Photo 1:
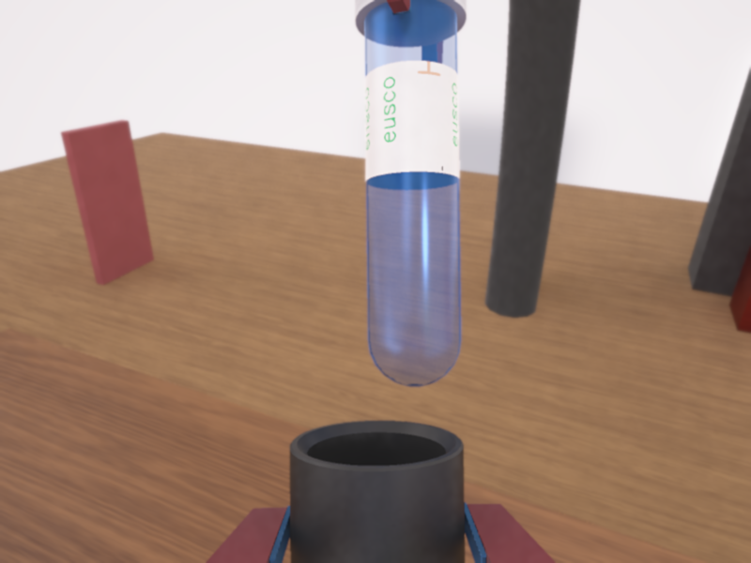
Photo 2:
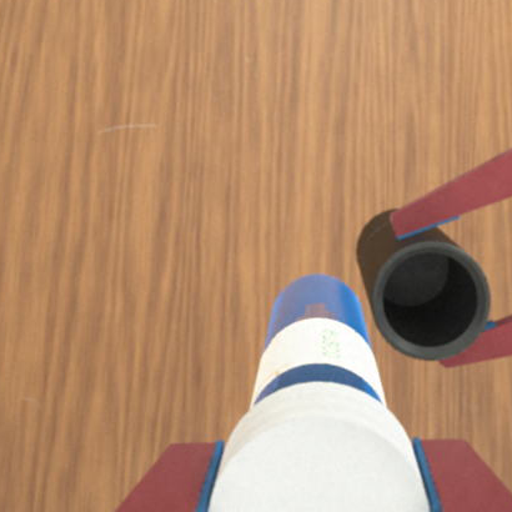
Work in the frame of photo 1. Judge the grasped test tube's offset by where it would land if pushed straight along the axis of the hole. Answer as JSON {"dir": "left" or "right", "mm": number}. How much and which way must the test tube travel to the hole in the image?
{"dir": "left", "mm": 8}
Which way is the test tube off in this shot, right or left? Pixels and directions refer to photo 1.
It's off to the right.
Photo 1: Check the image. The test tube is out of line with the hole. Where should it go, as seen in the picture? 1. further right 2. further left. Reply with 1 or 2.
2
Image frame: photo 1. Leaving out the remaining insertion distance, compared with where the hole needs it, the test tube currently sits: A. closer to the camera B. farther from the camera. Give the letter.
B
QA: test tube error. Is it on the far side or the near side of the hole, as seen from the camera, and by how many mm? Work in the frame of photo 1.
Far side, 29 mm
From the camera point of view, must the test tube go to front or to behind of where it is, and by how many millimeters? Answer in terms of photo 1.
To front, 29 mm
